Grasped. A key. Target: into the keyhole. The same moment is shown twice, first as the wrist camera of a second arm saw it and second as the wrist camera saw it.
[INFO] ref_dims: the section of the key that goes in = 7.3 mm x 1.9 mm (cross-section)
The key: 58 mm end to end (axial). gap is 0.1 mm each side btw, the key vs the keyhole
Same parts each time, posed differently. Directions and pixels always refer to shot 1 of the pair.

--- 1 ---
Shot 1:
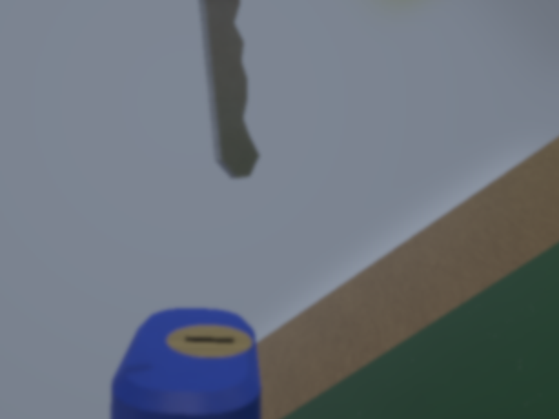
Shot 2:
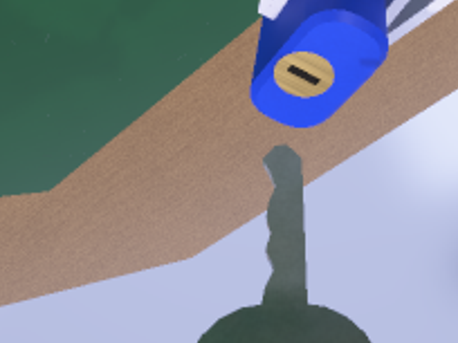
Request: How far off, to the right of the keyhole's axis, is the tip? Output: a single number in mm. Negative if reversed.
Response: 4.7
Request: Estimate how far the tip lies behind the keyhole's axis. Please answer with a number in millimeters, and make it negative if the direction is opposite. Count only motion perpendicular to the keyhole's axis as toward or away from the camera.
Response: -2.4
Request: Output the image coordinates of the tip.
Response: (240, 177)
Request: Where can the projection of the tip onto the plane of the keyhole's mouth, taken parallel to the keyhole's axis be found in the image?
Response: (240, 347)

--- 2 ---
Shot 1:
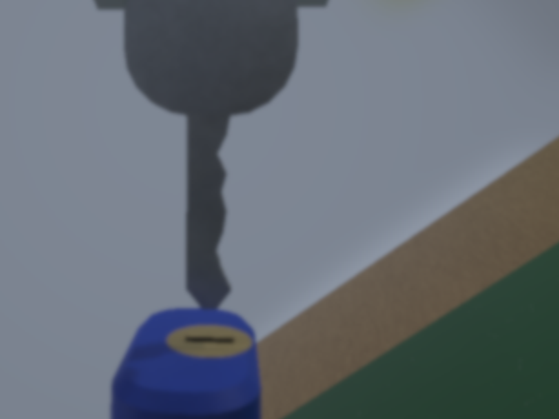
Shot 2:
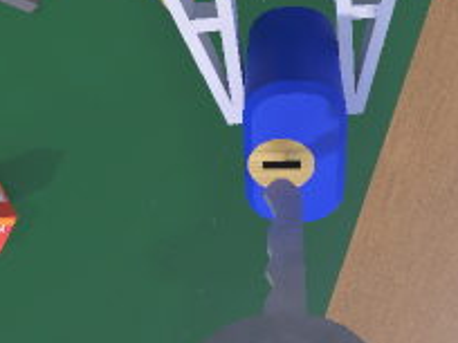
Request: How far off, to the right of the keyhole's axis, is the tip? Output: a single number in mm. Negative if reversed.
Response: 0.0
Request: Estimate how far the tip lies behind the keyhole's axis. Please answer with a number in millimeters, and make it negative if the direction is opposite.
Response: 0.0
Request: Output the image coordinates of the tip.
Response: (209, 307)
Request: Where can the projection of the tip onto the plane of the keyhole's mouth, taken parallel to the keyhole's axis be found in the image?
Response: (209, 340)

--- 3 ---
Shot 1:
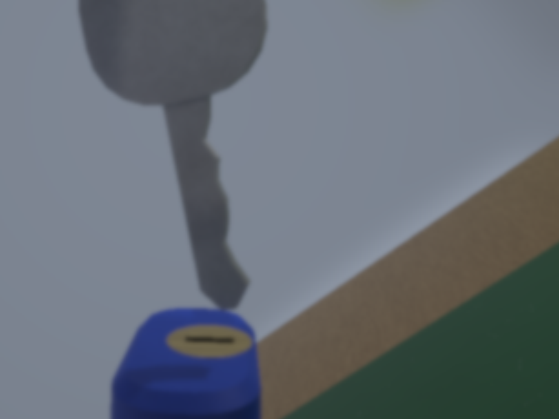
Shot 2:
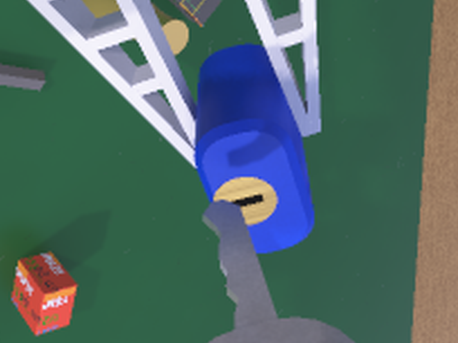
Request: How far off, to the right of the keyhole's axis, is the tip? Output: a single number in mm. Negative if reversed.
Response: 3.1
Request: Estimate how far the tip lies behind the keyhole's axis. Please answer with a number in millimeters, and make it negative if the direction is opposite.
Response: -8.1
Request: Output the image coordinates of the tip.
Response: (230, 307)
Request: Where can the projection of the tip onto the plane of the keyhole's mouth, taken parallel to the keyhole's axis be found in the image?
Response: (230, 362)

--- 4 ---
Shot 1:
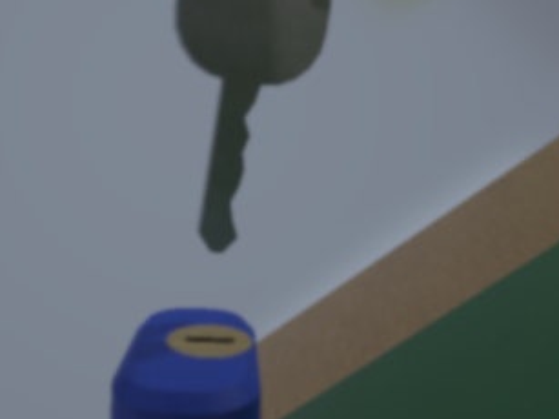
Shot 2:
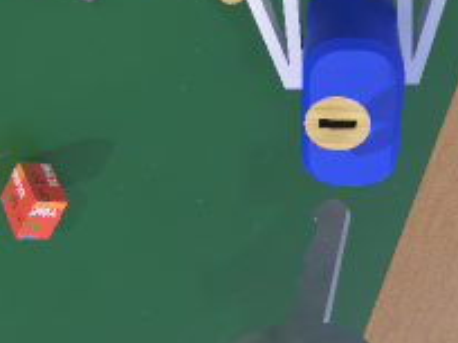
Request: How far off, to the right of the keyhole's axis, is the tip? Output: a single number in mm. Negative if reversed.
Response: 0.9
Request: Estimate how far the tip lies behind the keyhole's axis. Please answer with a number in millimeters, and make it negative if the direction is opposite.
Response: 10.2
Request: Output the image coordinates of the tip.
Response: (215, 251)
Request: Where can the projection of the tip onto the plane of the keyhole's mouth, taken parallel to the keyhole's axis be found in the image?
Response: (215, 318)

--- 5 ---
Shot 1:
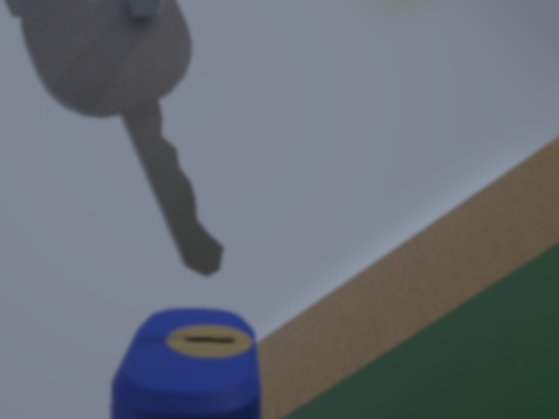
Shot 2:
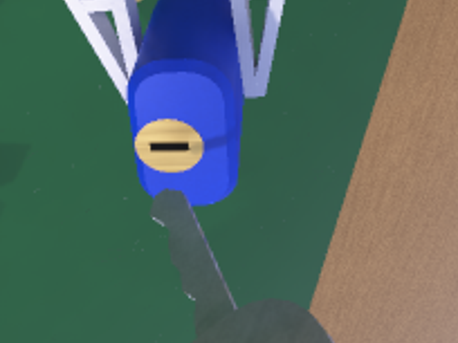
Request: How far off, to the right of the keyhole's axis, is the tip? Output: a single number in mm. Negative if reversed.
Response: 0.4
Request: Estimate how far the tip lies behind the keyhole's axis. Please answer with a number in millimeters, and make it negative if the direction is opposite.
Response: 3.6
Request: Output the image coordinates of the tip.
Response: (211, 273)
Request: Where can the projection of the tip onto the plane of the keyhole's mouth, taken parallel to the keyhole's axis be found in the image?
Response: (211, 332)

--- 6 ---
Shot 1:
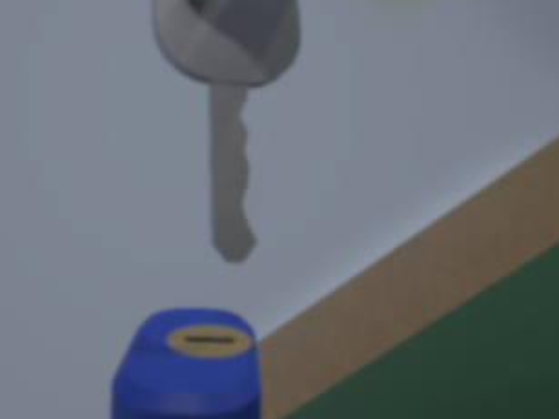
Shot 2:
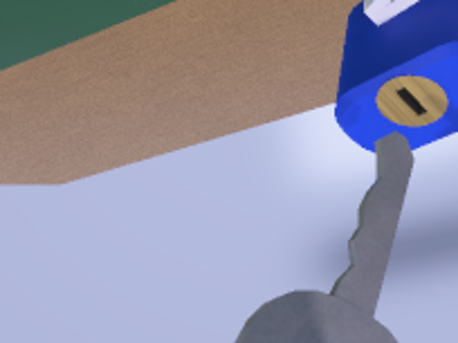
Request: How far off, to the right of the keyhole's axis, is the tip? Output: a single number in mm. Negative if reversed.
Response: 4.1
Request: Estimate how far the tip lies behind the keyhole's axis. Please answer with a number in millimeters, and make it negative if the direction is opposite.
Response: -0.2
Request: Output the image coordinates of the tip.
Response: (235, 262)
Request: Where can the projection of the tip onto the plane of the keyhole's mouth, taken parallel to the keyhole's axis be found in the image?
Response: (235, 341)
